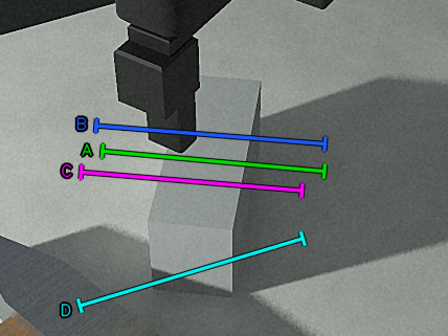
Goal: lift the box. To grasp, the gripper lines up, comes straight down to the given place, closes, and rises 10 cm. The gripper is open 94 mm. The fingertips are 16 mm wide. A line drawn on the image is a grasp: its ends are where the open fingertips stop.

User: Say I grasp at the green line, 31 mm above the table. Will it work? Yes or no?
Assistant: Yes
